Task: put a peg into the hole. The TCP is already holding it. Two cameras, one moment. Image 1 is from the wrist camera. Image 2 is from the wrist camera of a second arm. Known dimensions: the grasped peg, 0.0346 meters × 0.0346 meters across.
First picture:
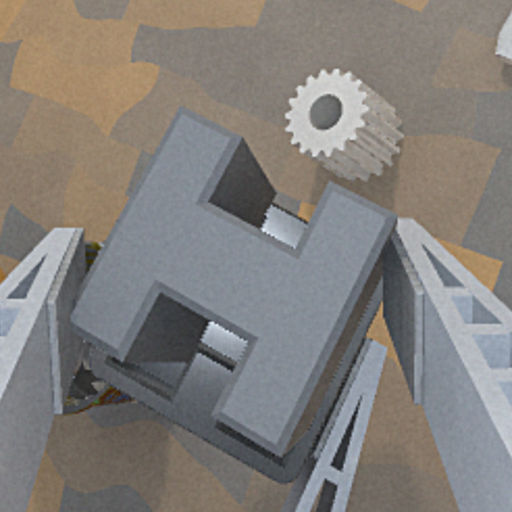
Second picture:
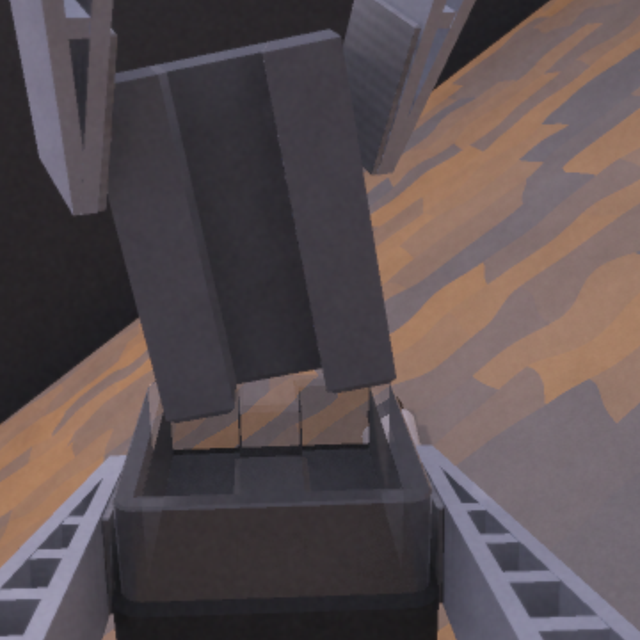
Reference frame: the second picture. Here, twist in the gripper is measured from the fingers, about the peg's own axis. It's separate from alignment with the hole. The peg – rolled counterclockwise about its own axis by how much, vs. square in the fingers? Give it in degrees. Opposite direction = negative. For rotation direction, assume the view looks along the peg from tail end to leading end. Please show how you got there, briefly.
Across its leading end, its midline runs from [185, 380] to [373, 345]
Square in the fingers, that would run from [194, 398] to [355, 331]
So it's rolled about 30° clockwise
Answer: -30
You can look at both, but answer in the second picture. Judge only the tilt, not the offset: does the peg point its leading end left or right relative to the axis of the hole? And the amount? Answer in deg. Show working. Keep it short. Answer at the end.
Leading end at [279, 363]
50 mm back along its center line: [215, 59]
If it were straight, that would be at [270, 52]
The difference has a component of 54.6 px left
At about 6.68 px/mm, that's 54.6 / 6.68 = 8.2 mm
Its tail end leans asin(8.2 / 50) = 9° that way, so its leading end points right
Answer: 9° right
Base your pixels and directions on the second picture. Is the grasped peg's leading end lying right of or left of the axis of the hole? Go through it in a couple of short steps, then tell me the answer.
Leading end at [279, 363], hole at [270, 429]
Gap along the axis ≈ 8.9 mm
Pushed straight in, it lands at [280, 411]
Its miss has a component of 10.7 px right
Scale that way ≈ 5.96 px/mm
Offset = 10.7 / 5.96 = 1.8 mm
Answer: right
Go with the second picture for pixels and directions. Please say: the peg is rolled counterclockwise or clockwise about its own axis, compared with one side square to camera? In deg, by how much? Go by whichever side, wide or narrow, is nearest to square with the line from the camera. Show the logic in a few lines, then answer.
Across its leading end, its midline runs from [185, 380] to [373, 345]
Square to the camera, that would run from [185, 382] to [372, 343]
So it's rolled about 3° clockwise
Answer: 3° clockwise
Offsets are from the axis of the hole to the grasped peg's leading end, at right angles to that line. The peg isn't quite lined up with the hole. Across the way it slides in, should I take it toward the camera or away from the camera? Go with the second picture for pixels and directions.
toward
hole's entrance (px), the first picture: [241, 319]
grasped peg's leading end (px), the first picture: [267, 294]
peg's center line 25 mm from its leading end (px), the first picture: [250, 284]
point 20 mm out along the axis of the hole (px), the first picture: [242, 324]
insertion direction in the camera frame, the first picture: [0.01, 0.24, 0.97]
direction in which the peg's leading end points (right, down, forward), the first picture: [0.15, 0.32, 0.94]
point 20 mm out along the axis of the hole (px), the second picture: [266, 313]
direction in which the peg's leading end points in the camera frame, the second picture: [0.19, 0.94, 0.30]
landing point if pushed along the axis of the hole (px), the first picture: [265, 293]
